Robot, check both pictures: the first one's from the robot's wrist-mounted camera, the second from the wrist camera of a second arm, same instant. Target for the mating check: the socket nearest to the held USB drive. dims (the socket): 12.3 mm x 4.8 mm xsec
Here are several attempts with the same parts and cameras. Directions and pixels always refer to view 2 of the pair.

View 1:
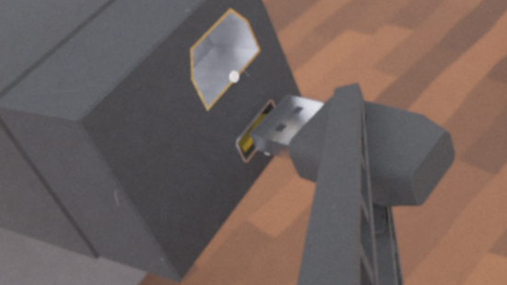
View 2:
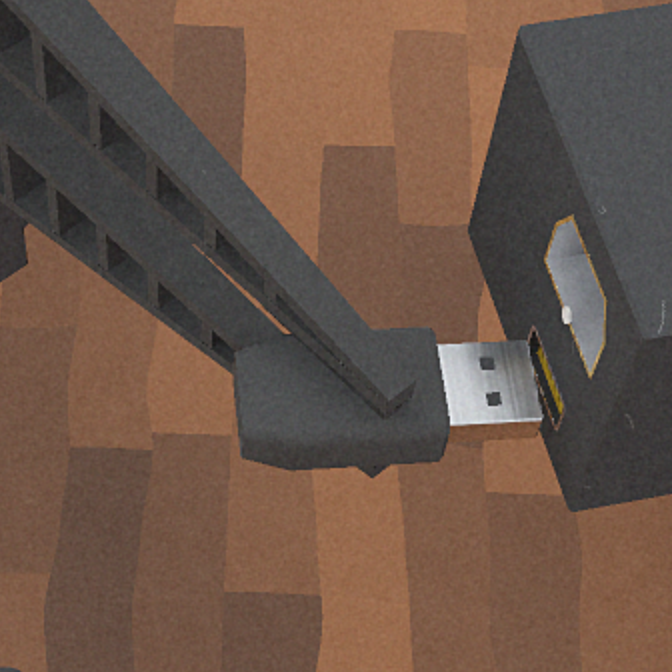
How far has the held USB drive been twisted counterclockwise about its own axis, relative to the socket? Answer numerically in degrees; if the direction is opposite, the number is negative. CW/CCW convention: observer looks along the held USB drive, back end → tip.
0.0
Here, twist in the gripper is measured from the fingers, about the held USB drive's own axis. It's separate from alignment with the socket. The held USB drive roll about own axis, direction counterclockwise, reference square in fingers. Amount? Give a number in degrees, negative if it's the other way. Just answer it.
0.0
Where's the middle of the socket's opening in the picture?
(545, 377)
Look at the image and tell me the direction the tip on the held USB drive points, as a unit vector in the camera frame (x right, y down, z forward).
[1.00, -0.06, 0.05]

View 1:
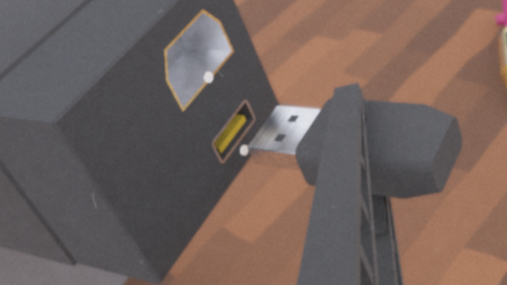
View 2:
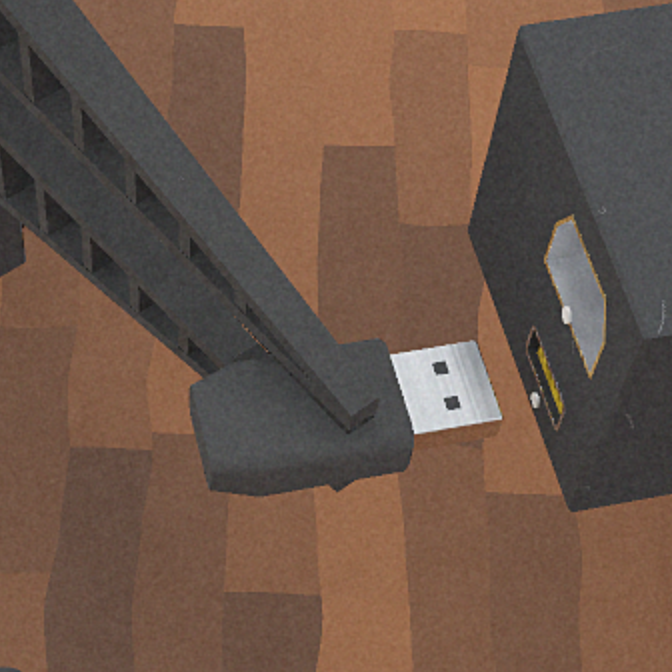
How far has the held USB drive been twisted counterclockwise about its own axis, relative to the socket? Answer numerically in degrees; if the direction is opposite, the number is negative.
0.0
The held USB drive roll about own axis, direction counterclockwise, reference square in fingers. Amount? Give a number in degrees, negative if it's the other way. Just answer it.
0.0
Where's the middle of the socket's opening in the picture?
(545, 377)
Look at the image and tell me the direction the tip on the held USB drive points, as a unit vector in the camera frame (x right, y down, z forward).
[0.98, -0.18, 0.11]
